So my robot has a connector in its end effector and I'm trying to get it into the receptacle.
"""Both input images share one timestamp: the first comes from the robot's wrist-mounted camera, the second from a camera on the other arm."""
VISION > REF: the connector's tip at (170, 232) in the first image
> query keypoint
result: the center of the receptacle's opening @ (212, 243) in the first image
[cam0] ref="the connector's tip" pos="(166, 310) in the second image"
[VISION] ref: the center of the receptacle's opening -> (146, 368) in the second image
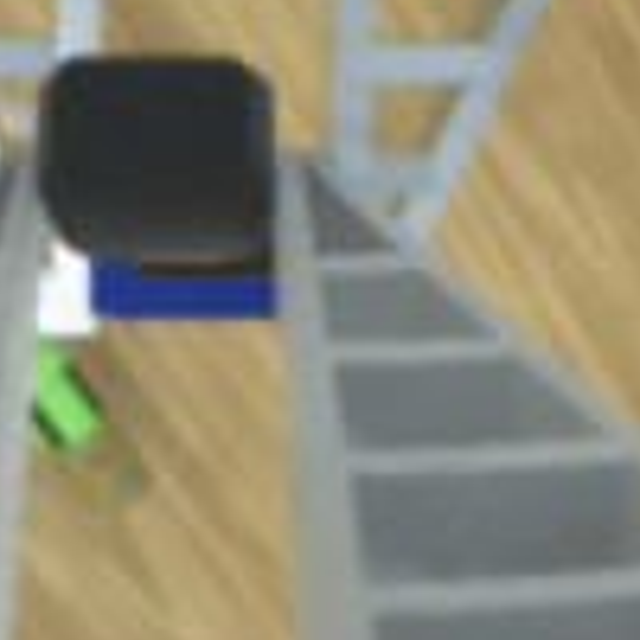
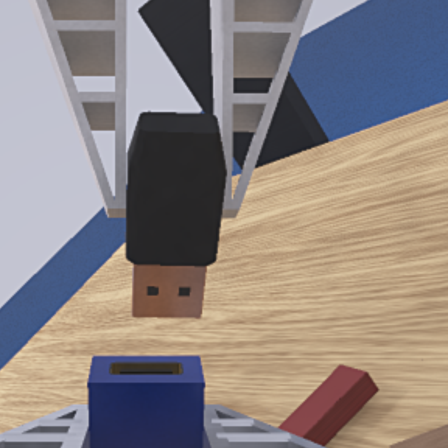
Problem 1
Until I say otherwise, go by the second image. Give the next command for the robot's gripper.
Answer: Tilt the connector's back end 2° left and 19° away from the camera, pivoting on its tip. Shift the connector 3 mm left and 2 mm away from the camera. Then guide it straight in.
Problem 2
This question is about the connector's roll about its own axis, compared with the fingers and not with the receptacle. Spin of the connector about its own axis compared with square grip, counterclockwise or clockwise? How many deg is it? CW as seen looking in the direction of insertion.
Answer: 0°
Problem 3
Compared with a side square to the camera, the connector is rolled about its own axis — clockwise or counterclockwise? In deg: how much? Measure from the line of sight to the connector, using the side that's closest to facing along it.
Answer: counterclockwise, 4°
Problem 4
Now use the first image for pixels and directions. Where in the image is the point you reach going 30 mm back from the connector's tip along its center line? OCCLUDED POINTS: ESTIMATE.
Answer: (153, 126)
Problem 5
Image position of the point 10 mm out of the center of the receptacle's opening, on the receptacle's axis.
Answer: (215, 258)
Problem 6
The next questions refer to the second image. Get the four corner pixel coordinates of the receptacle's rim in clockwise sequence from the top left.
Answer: (112, 363), (180, 363), (181, 374), (110, 374)
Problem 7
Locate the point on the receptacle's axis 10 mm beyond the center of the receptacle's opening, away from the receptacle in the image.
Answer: (146, 316)
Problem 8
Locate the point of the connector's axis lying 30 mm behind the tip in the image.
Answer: (177, 144)
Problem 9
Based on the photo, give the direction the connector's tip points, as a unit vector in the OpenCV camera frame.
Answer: [-0.04, 0.75, 0.66]
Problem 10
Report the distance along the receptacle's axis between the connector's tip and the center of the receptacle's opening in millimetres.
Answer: 12 mm
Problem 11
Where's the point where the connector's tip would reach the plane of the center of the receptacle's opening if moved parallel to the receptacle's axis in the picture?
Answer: (165, 373)
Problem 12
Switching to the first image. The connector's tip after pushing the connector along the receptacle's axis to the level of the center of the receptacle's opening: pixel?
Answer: (170, 216)
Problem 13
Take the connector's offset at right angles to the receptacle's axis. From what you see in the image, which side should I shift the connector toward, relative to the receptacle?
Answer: The right
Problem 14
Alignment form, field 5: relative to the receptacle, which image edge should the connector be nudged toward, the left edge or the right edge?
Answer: Right edge
